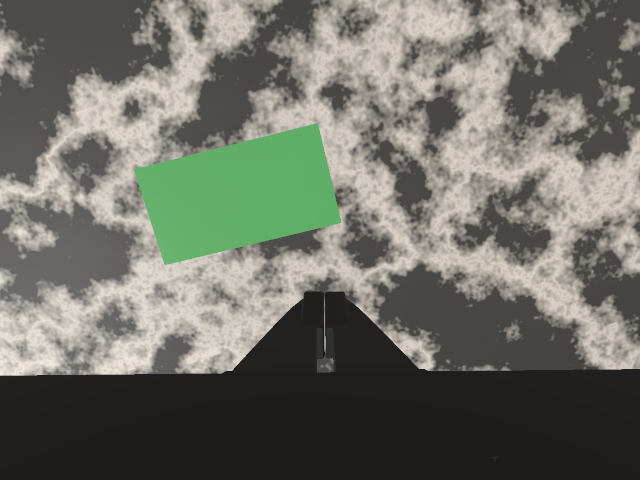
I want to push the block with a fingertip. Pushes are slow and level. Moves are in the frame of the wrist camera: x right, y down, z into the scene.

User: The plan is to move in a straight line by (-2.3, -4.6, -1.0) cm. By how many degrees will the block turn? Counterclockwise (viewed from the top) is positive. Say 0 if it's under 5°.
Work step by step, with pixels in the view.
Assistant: The push goes from (324, 304) to (251, 163).
In the view, it goes mostly up.
The center of mass is at (246, 191). Projected to the push's height, it's at (241, 194).
The push's line passes right of the center of mass.
Pushing up, right of the center of mass, turns it counterclockwise.
Answer: 26
